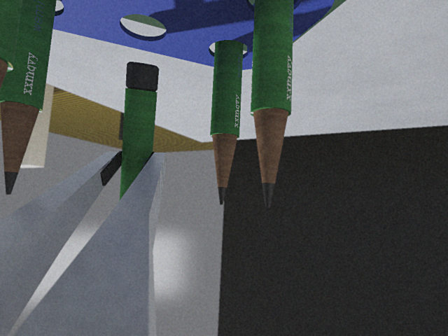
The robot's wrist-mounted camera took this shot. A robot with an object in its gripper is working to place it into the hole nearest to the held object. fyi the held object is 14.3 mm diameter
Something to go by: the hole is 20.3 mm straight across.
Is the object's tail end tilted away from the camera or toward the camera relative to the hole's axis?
away
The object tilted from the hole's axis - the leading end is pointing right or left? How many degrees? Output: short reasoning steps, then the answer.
Leading end at [143, 64]
50 mm back along its center line: [136, 170]
If it were straight, that would be at [133, 173]
The difference has a component of 2.4 px right
At about 2.26 px/mm, that's 2.4 / 2.26 = 1.1 mm
Its tail end leans asin(1.1 / 50) = 1° that way, so its leading end points left
Answer: left, 1°
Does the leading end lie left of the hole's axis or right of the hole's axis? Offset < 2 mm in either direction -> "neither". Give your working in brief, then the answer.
Leading end at [143, 64], hole at [143, 28]
Gap along the axis ≈ 14.8 mm
Pushed straight in, it lands at [145, 33]
Its miss has a component of 2.8 px right
Scale that way ≈ 2.33 px/mm
Offset = 2.8 / 2.33 = 1.2 mm
Answer: neither
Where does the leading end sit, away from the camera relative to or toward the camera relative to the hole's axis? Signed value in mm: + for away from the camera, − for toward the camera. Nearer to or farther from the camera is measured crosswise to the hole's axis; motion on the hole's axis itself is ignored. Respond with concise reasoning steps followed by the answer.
Leading end at [143, 64], hole at [143, 28]
Gap along the axis ≈ 14.8 mm
Pushed straight in, it lands at [145, 33]
Its miss has a component of 4.2 px away from the camera
Scale that way ≈ 1.2 px/mm
Offset = 4.2 / 1.2 = 3.5 mm
Answer: 3.5
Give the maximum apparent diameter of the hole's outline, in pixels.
48 px
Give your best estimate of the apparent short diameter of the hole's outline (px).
25 px
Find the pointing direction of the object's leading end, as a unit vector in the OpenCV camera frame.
[0.13, -0.96, -0.23]
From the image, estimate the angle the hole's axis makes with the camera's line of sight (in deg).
60°
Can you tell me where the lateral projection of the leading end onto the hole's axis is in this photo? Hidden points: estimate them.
[140, 60]
